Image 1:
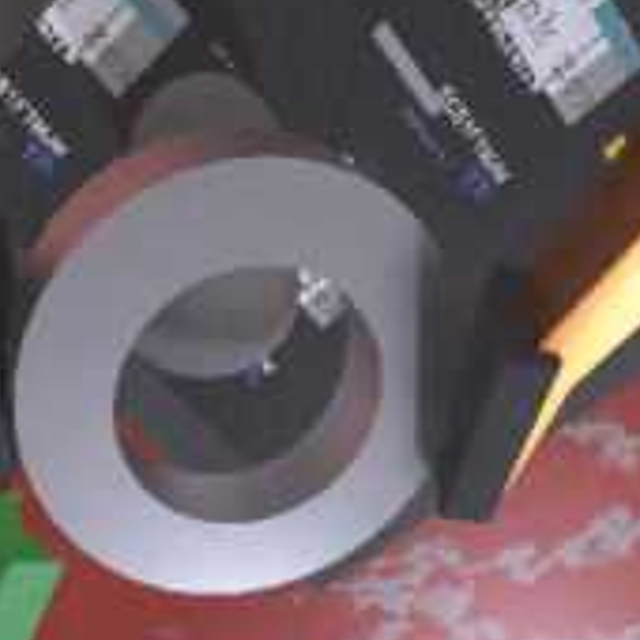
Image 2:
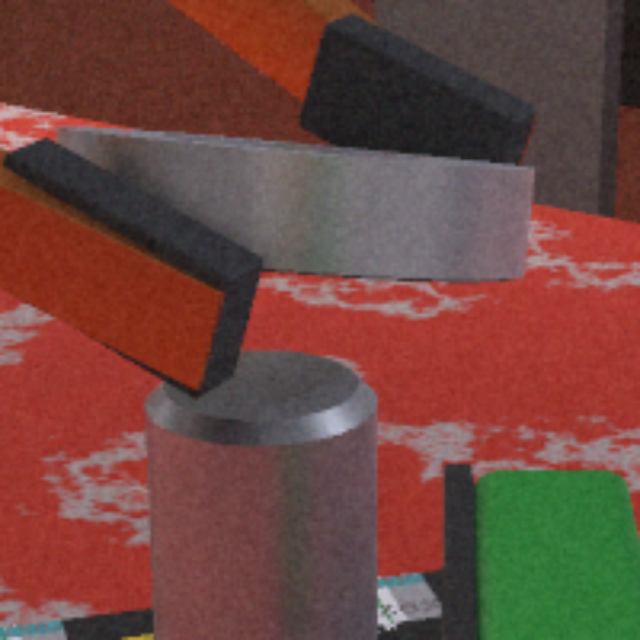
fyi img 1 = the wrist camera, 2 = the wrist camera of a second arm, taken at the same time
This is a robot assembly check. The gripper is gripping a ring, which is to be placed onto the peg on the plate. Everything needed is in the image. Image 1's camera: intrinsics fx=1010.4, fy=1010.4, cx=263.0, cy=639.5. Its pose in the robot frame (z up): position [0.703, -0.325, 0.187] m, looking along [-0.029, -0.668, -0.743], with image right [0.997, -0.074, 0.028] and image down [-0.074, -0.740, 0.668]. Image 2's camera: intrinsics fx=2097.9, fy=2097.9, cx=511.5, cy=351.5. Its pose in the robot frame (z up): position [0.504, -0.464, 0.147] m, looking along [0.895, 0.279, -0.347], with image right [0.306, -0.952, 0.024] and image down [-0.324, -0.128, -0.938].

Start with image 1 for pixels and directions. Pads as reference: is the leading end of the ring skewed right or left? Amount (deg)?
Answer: 17° left

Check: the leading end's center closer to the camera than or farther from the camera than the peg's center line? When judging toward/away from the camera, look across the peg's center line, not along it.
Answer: farther

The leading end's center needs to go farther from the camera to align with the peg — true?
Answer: no

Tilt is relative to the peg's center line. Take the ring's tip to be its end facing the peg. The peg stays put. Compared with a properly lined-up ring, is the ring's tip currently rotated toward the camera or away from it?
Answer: The tip is rotated 2° away from the camera.

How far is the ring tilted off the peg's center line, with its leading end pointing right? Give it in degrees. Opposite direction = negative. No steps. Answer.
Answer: -14

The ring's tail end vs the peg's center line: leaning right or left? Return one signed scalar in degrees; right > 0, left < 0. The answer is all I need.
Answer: 14
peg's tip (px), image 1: [202, 293]
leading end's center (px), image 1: [225, 361]
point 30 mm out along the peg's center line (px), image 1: [196, 415]
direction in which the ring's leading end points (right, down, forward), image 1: [-0.28, -0.62, 0.73]
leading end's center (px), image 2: [290, 255]
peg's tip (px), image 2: [261, 383]
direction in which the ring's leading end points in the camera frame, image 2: [-0.09, 0.99, 0.11]
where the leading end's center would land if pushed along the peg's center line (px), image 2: [292, 378]
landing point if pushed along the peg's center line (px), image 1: [225, 310]

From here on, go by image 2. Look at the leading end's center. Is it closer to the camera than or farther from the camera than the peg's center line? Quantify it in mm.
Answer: 1 mm farther

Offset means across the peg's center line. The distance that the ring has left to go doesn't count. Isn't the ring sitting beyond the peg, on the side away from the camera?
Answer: Yes
